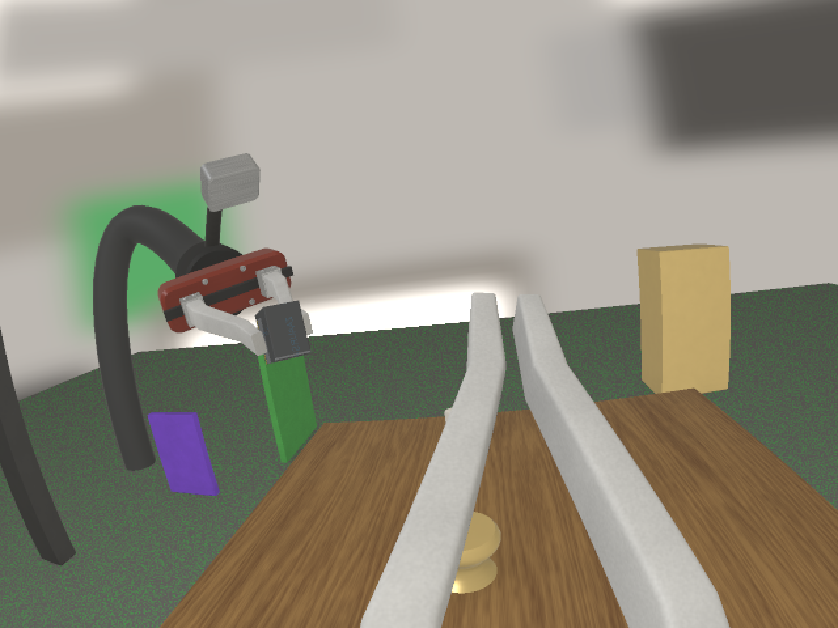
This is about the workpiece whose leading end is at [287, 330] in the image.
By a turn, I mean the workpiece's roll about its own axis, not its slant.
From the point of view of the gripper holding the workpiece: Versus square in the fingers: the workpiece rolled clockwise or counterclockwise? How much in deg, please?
counterclockwise, 9.2 degrees
